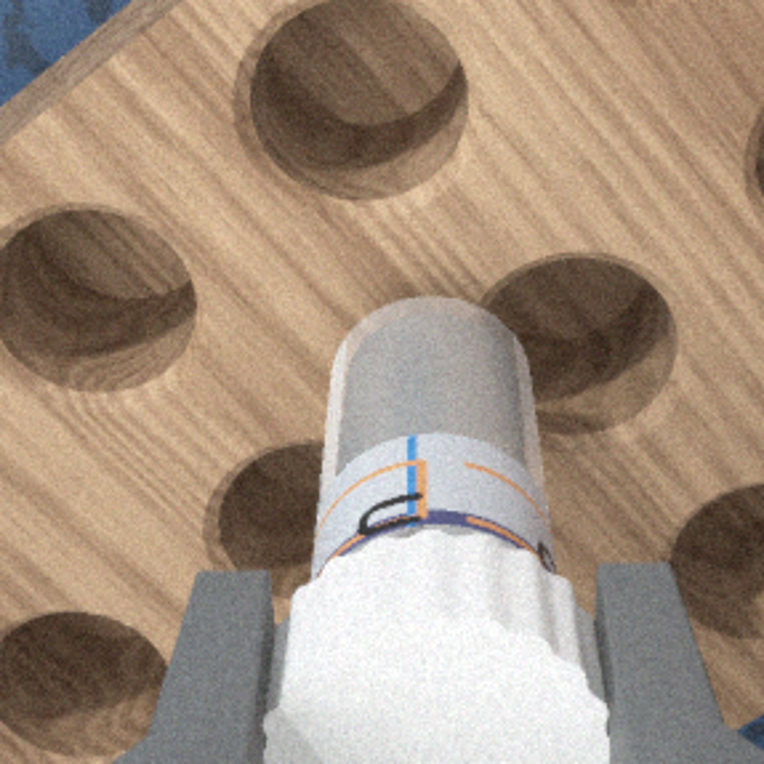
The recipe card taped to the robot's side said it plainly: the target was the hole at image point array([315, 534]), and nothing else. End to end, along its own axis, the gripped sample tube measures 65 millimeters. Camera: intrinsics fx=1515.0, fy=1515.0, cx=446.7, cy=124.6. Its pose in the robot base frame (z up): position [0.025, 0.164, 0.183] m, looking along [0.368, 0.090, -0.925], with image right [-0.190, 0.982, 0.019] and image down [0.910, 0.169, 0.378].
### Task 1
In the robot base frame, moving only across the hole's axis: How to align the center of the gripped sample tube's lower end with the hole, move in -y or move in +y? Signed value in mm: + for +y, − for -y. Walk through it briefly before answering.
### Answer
Move right ≈ -14.8 mm, along [-0.13, 0.99, 0.00]
Move away from the camera ≈ 30.0 mm, along [0.99, 0.13, 0.00]
y: -14.8 × 0.99 + 30.0 × 0.13 = -10.8 mm
Answer: -10.8
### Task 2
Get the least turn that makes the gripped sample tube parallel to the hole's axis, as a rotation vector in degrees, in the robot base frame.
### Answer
[0, 0, 0]
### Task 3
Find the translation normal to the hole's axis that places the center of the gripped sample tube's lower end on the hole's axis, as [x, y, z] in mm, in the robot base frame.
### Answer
[31.7, -10.7, 0.0]
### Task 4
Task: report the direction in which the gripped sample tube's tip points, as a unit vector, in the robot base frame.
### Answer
[0.00, 0.00, -1.00]
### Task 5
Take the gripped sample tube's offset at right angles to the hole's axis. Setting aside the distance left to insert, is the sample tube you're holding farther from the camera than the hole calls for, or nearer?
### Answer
Nearer
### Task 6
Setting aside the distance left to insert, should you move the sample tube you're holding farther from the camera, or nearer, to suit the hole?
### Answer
Farther
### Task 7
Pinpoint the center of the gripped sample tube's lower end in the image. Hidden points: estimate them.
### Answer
(430, 380)
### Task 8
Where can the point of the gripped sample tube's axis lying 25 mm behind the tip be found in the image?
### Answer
(432, 494)
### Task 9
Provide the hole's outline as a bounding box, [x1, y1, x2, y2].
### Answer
[217, 451, 412, 612]
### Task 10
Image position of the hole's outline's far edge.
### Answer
(312, 612)
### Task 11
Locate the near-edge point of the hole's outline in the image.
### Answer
(317, 451)
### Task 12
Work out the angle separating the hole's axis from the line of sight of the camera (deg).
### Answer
37
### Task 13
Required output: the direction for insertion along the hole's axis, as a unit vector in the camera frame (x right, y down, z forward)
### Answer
[-0.02, -0.38, 0.93]
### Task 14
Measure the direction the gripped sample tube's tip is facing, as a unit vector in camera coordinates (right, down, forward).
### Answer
[-0.02, -0.38, 0.93]
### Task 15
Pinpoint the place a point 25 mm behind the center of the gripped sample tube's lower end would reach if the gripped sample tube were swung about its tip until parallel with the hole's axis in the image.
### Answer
(432, 494)
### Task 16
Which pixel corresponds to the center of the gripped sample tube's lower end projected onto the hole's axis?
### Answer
(312, 561)
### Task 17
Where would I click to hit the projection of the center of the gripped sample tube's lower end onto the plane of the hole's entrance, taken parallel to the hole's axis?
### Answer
(430, 356)
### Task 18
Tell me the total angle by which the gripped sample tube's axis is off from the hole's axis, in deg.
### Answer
0
